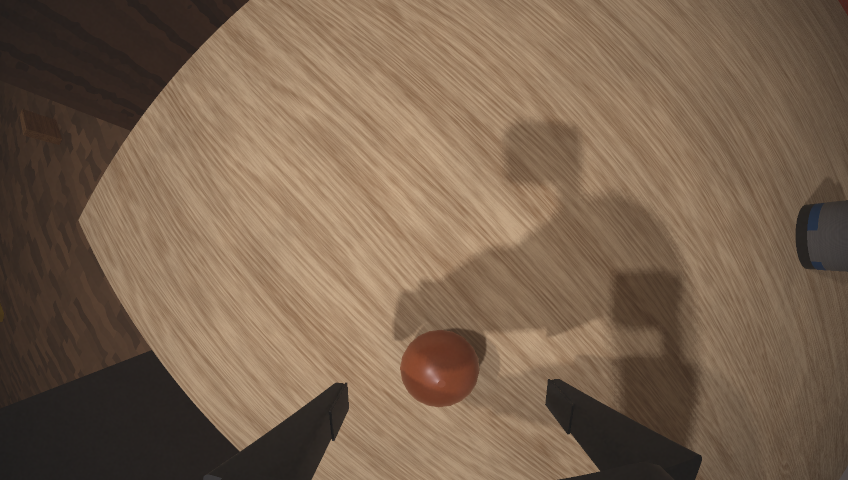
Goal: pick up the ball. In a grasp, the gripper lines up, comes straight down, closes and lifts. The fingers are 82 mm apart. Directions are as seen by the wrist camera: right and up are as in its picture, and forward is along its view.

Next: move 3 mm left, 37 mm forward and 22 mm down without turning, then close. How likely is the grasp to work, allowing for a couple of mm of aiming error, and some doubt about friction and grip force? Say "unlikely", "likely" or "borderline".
unlikely

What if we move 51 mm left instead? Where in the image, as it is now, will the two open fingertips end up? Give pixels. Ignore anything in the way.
(239, 383) and (425, 398)

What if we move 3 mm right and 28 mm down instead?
(359, 450) and (545, 444)

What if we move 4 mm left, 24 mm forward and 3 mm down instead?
(350, 379) and (521, 377)

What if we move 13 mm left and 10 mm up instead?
(316, 370) and (519, 372)
